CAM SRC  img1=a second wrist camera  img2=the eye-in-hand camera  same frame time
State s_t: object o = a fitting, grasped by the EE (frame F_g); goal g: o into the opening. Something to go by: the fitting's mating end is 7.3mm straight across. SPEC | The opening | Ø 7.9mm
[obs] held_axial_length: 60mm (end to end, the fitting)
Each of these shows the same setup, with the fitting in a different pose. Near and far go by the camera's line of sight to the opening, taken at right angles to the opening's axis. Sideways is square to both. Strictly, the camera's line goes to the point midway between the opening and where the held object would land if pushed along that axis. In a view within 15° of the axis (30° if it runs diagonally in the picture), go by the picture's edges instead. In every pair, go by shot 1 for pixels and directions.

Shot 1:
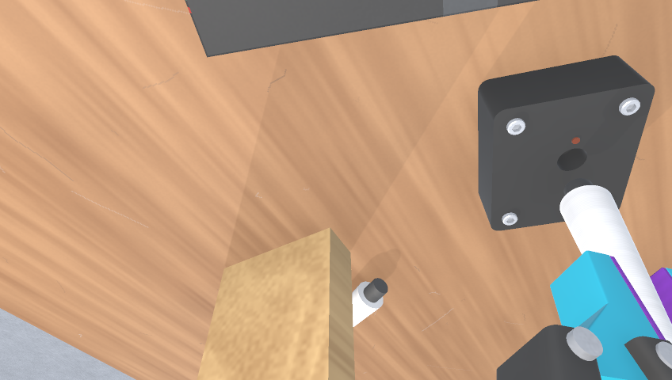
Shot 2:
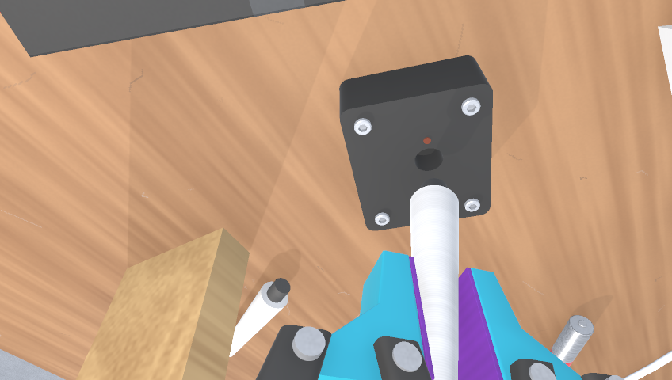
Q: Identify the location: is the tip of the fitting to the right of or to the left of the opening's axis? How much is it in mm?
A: Left, 2.7 mm
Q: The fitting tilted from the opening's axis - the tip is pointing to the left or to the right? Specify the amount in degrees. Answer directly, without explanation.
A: Right, 4°
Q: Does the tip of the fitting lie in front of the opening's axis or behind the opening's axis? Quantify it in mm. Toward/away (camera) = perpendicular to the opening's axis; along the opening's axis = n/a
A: Behind, 4.8 mm
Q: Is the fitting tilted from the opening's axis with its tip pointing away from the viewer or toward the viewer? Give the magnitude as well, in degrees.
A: Away, 11°
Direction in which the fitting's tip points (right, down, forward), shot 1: [0.18, -0.57, 0.80]

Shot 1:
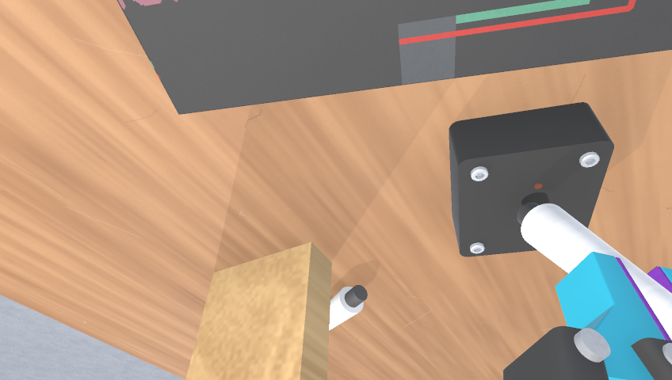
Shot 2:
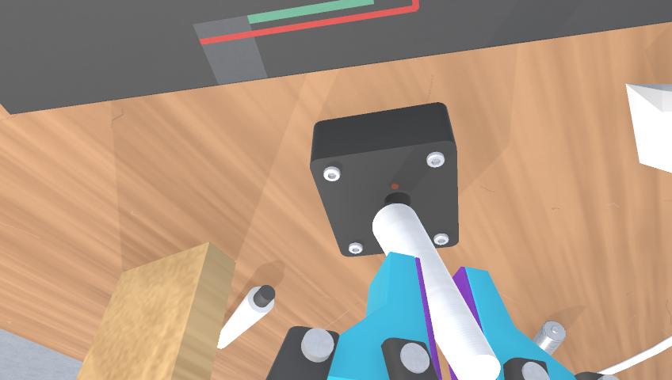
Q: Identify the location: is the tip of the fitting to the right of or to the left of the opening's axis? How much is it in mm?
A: Left, 2.8 mm
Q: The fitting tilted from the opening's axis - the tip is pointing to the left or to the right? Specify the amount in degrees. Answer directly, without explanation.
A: Left, 20°
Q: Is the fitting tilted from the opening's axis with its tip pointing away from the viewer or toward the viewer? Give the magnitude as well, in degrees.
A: Away, 19°
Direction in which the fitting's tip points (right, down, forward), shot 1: [-0.12, -0.36, 0.93]
